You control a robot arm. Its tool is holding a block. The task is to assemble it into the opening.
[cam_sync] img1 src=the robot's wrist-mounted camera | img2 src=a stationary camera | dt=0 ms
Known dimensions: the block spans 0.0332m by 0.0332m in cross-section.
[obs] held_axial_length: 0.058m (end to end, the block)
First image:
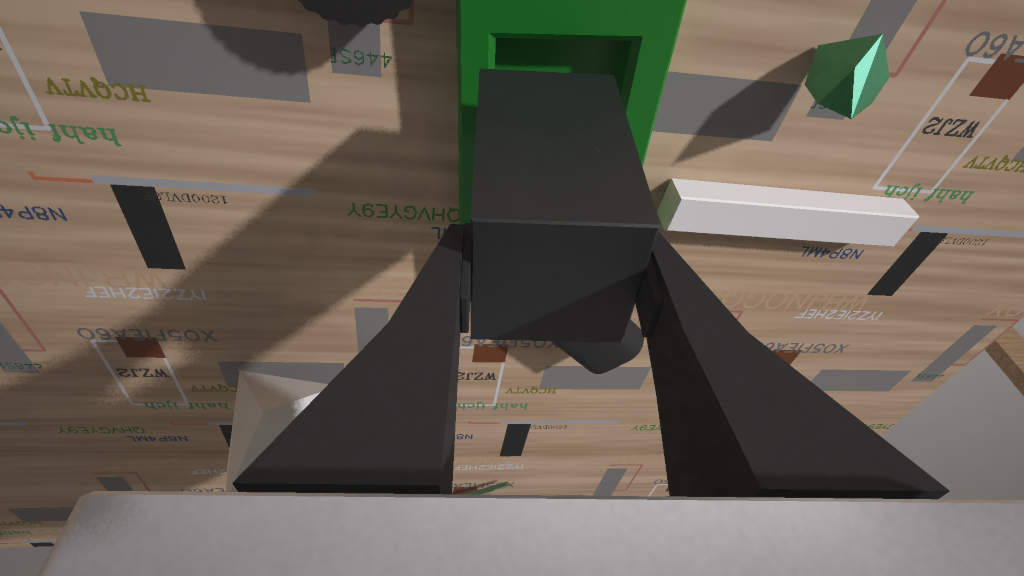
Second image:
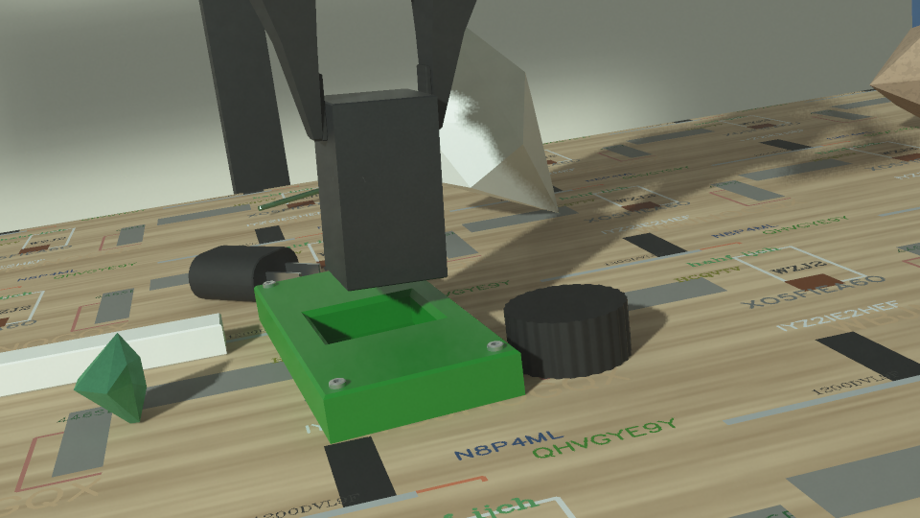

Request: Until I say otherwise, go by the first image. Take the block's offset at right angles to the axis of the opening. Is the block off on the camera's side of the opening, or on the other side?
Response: the camera's side
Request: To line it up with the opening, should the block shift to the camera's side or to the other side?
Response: the other side
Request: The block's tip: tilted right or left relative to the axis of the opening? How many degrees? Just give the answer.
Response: Right, 4°
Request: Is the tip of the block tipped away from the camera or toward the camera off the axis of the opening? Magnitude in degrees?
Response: Away, 1°
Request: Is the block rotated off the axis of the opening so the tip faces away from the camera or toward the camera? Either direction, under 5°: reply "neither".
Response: neither
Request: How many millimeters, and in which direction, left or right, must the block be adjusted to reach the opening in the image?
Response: 6 mm, right
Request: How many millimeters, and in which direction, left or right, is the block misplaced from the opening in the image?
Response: 6 mm, left
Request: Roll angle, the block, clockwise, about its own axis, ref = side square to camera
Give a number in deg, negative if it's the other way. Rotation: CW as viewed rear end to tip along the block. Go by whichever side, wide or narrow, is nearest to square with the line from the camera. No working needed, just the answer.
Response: 10
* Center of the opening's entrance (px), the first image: [557, 106]
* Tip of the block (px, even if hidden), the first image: [540, 131]
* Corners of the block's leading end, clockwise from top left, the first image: [481, 69], [611, 75], [591, 183], [479, 179]
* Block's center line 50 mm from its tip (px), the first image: [552, 259]
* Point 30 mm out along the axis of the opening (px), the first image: [574, 167]
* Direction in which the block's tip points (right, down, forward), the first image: [-0.01, -0.72, 0.69]
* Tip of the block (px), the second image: [384, 272]
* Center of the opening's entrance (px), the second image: [371, 314]
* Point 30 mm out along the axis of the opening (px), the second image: [358, 227]
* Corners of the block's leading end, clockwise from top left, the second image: [327, 268], [417, 256], [446, 277], [348, 291]
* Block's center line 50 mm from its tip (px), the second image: [373, 122]
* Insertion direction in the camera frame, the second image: [0.12, 0.96, 0.25]
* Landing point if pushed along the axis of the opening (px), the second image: [390, 310]
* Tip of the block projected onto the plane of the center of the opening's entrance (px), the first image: [535, 106]
